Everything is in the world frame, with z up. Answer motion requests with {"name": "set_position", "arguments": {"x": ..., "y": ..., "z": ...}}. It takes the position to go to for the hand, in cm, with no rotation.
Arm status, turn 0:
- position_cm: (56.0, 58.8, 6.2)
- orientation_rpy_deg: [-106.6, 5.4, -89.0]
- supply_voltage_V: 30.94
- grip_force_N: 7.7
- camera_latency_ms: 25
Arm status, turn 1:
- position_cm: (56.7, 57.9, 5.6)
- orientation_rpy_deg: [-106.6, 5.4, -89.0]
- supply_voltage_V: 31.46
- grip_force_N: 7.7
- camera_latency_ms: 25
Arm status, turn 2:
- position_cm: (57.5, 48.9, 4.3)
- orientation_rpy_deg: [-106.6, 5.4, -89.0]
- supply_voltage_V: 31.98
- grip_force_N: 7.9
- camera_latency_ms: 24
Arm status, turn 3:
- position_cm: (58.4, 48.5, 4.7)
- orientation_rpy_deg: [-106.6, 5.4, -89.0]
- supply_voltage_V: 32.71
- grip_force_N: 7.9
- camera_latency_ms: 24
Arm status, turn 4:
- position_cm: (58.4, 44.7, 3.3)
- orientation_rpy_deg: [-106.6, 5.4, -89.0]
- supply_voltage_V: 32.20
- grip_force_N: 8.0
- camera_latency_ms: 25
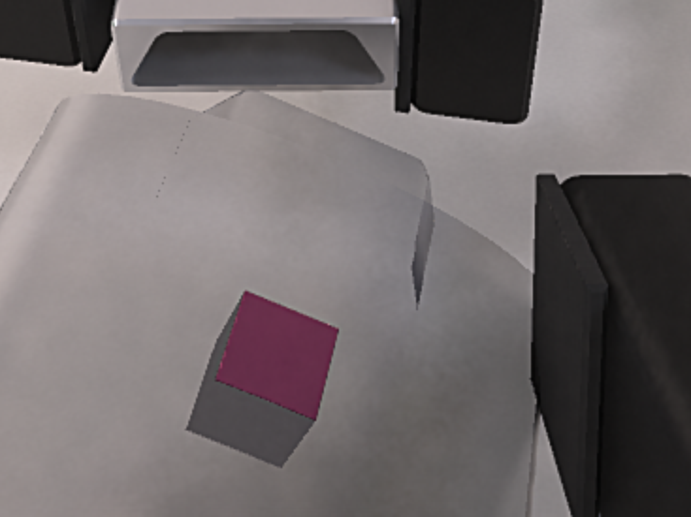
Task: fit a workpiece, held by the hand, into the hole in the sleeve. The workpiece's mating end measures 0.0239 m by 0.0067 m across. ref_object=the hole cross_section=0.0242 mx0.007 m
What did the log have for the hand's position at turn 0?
(56.0, 58.8, 6.2)
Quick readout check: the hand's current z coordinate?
3.3 cm
